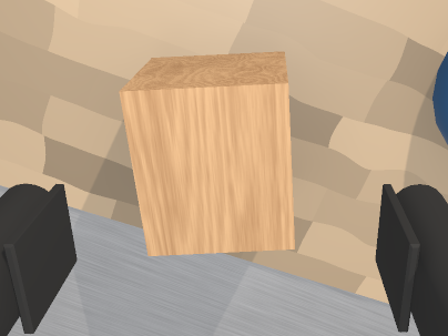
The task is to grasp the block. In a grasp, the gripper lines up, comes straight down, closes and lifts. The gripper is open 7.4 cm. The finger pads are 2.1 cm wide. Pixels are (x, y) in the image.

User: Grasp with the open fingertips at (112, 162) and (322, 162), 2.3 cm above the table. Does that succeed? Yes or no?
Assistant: Yes
